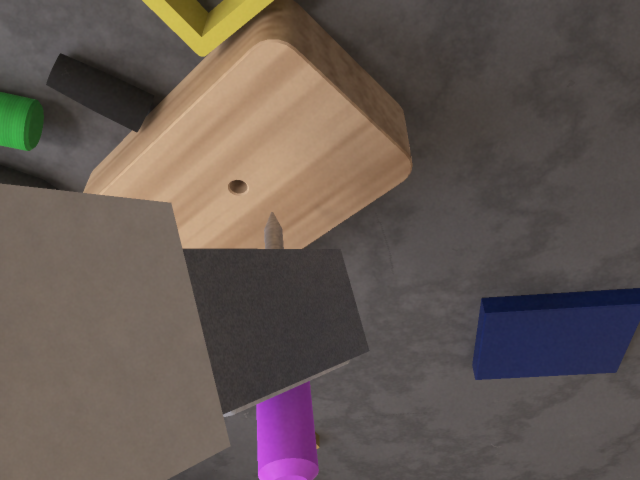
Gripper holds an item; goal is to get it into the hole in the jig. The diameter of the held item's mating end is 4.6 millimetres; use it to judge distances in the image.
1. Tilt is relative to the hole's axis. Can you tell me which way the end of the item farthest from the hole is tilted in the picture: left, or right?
Right
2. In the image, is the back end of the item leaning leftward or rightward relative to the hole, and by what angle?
Rightward, 5°
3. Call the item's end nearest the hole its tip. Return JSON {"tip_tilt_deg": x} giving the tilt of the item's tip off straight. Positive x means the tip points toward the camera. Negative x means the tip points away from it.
{"tip_tilt_deg": -4}
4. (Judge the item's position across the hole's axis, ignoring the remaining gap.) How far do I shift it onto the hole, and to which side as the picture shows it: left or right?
9.7 mm to the left
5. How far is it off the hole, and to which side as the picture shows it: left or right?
9.7 mm to the right
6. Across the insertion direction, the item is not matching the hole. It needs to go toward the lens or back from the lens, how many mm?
Back from the lens, 4.3 mm.
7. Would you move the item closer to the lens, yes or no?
No
